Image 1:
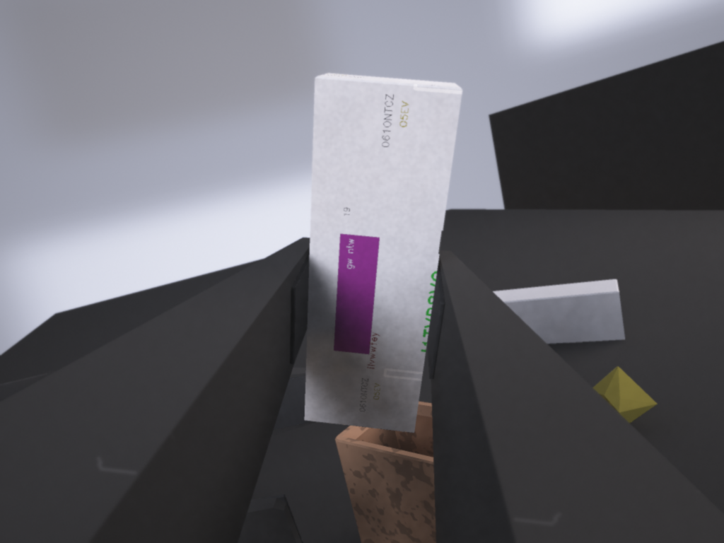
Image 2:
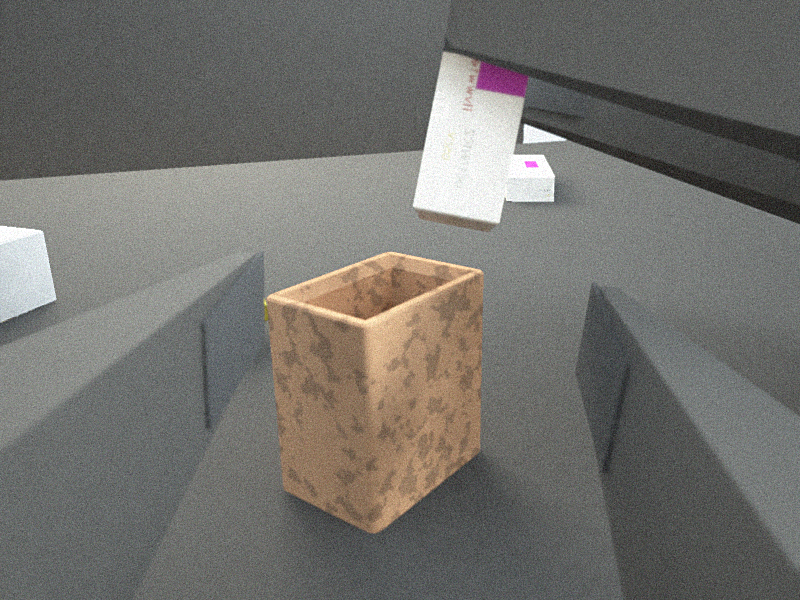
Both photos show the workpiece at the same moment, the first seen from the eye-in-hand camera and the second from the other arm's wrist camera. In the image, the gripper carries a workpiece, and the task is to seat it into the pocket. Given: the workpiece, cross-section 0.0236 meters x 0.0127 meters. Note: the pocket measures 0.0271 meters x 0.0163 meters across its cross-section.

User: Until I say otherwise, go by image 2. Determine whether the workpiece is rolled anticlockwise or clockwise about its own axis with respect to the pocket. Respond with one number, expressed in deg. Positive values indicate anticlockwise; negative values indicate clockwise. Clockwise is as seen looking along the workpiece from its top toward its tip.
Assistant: 33
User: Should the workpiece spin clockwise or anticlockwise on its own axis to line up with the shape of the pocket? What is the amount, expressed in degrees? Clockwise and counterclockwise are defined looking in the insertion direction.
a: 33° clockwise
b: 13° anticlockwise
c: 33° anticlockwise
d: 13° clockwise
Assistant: a
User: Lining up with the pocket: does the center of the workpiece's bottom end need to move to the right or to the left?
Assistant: Left
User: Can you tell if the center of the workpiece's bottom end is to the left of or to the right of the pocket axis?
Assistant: Right
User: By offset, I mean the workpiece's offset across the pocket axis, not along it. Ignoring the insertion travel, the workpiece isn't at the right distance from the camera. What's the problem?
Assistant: It's too close to the camera.
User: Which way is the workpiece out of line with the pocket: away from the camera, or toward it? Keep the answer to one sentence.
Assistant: It is out of line toward the camera.
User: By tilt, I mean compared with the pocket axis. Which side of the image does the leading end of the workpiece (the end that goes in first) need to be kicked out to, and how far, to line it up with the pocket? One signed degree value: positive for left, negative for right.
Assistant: -12°
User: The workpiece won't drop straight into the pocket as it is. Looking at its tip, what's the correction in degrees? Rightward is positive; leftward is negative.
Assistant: +12°
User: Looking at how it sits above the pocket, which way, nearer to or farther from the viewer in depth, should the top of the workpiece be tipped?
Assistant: Toward the viewer
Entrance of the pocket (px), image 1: (412, 425)
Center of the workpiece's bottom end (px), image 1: (361, 408)
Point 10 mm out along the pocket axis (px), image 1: (404, 389)
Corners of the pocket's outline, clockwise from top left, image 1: (352, 433), (388, 403), (475, 417), (442, 453)
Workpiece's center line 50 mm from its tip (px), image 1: (380, 191)
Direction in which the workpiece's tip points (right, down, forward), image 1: [-0.07, 0.91, 0.40]
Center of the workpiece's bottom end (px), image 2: (454, 221)
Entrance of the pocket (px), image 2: (379, 282)
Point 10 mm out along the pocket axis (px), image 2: (377, 229)
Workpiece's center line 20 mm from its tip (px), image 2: (479, 98)
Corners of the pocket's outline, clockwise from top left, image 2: (293, 294), (391, 257), (458, 272), (364, 314)
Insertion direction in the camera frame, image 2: [0.02, 0.94, 0.35]
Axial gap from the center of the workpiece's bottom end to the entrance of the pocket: 13.6 mm
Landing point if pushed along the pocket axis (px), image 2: (454, 300)
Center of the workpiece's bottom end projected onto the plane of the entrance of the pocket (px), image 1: (374, 461)
